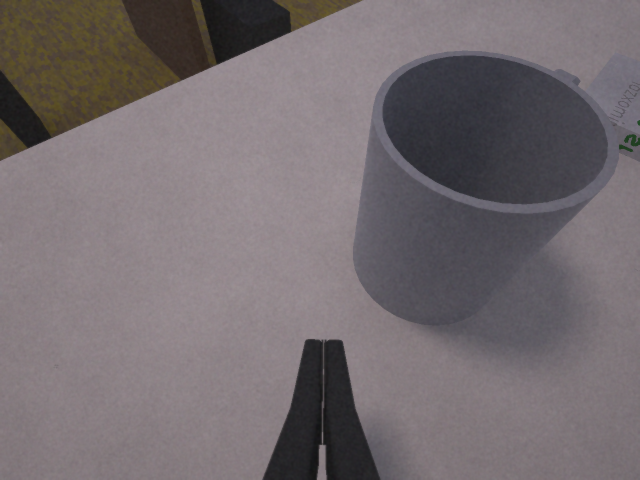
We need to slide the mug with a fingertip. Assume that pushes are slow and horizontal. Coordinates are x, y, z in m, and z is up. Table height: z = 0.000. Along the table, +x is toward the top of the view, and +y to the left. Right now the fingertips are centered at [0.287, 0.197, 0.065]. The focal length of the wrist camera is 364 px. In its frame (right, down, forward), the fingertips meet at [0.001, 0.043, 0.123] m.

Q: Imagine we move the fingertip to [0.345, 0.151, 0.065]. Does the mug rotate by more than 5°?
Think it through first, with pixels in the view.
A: The push goes from [323, 367] to [432, 224].
In the view, it goes mostly up.
The center of mass is at [451, 207]. Projected to the push's height, it's at [465, 180].
The push's line passes through the center of mass.
Pushing up, through the center of mass, slides it with almost no turn.
Answer: No

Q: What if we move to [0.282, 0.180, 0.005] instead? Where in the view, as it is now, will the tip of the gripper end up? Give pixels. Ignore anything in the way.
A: [360, 407]

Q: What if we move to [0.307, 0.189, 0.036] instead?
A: [341, 334]

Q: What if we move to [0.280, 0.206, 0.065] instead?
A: [297, 389]
